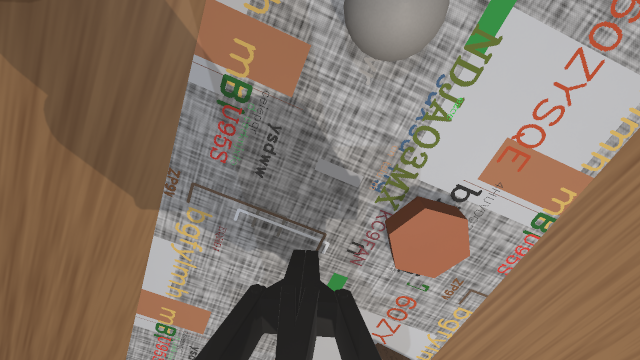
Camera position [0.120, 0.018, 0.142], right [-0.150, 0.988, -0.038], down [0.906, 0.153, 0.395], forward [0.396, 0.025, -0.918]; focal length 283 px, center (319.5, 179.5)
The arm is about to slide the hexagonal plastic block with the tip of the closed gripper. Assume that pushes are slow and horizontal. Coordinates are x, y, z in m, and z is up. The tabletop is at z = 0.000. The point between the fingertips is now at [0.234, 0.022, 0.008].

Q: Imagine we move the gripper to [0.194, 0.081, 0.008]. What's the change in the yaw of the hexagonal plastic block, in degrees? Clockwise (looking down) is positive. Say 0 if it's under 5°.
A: 22

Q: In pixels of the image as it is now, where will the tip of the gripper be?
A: [423, 223]

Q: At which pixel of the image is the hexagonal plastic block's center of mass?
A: [426, 237]

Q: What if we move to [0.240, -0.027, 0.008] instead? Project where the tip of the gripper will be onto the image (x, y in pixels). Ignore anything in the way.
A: [223, 261]

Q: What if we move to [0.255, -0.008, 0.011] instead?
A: [252, 288]

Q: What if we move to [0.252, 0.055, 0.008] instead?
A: [355, 296]
